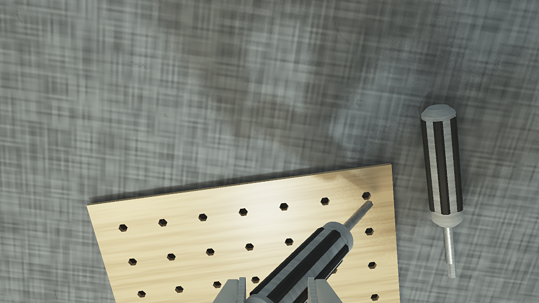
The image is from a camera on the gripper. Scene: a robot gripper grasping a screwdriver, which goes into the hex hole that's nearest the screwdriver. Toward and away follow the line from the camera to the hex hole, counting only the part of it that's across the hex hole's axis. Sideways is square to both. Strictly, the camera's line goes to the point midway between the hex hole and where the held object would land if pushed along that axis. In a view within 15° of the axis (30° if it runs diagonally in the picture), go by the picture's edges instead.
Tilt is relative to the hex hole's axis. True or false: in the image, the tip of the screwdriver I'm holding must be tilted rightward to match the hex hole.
False
